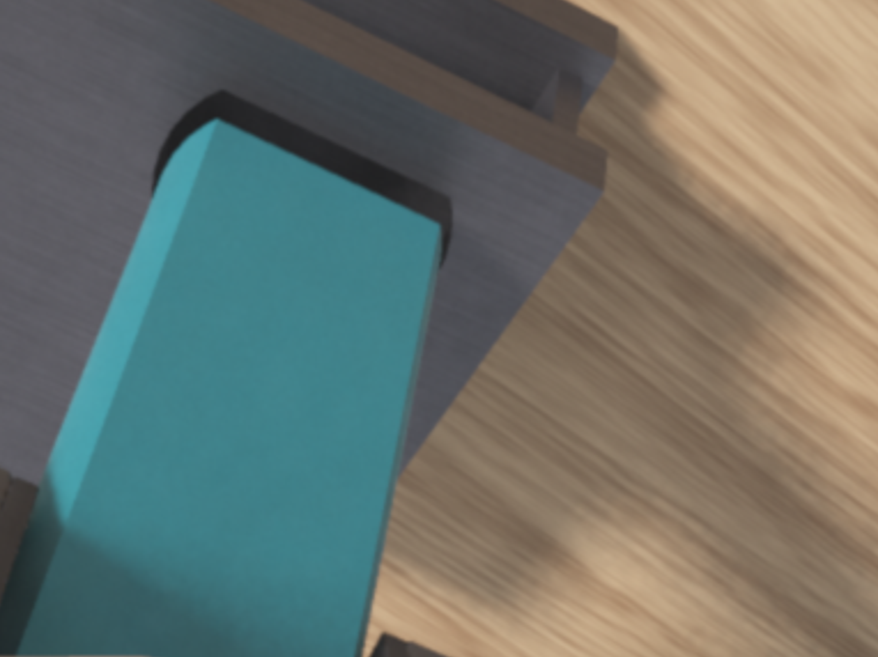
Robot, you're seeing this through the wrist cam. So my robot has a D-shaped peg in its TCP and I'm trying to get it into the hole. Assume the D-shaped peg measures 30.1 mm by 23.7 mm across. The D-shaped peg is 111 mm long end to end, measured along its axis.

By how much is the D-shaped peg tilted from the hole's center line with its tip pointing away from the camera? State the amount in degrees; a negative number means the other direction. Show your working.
If it were straight, the D-shaped peg would be seen about 37° from end-on
It's seen about 37° from end-on
Its rear end leans 37 - 37 = 0°
Answer: 0

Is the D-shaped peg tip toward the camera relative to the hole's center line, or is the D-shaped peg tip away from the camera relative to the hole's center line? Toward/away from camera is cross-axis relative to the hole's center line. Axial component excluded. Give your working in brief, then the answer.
Tip at [298, 228], hole at [300, 214]
Gap along the axis ≈ 3.6 mm
Pushed straight in, it lands at [304, 208]
Its miss has a component of 7.2 px toward the camera
Scale that way ≈ 7.86 px/mm
Offset = 7.2 / 7.86 = 0.9 mm
Answer: Toward

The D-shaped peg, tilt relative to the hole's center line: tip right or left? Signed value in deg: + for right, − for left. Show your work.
Tip at [298, 228]
50 mm back along its center line: [195, 579]
If it were straight, that would be at [196, 579]
The difference has a component of 0.9 px left
At about 11.86 px/mm, that's 0.9 / 11.86 = 0.1 mm
Its rear end leans asin(0.1 / 50) = 0° that way
Answer: 0
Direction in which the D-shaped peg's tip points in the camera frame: [0.20, -0.75, 0.63]
